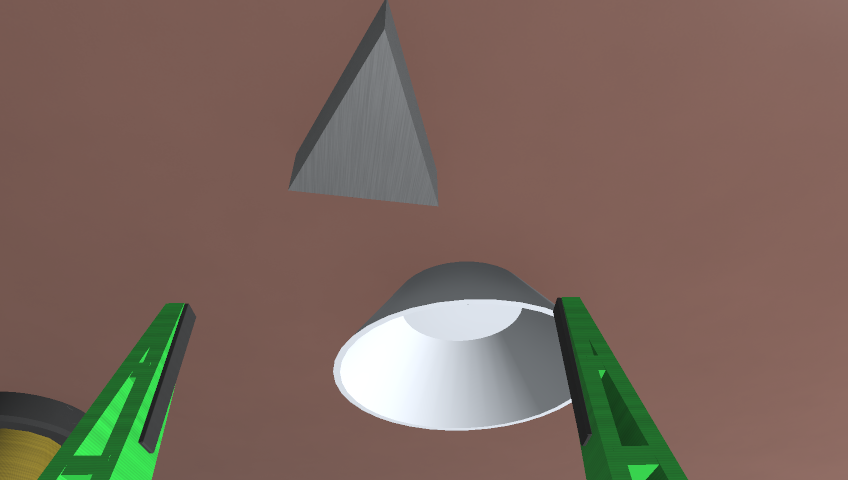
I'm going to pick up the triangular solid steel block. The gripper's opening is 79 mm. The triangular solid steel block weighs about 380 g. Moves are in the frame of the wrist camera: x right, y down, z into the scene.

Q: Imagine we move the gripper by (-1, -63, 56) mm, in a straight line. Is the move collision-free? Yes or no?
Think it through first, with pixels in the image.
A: Path of the gripper's tip: (374, 306) to (385, 90)
Height above the table: 113 mm to 29 mm
Nothing is in the way.
Answer: Yes

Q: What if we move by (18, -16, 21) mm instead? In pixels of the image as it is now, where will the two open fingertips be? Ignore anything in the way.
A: (296, 236) and (602, 231)
